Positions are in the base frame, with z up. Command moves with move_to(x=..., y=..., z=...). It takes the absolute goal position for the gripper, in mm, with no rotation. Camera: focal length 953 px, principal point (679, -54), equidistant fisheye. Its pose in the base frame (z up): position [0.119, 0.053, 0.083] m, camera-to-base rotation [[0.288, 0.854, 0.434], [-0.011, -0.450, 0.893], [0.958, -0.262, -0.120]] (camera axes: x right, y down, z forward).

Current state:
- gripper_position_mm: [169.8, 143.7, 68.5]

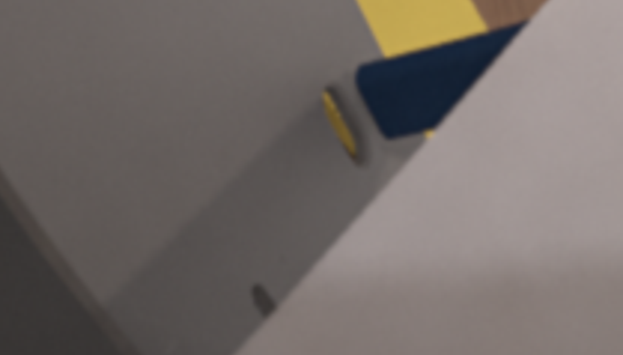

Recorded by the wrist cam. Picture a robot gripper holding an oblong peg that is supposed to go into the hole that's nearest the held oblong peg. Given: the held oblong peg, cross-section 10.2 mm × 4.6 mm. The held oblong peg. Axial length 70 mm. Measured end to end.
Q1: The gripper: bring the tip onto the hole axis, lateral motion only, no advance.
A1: move_to(x=169.8, y=140.2, z=68.5)
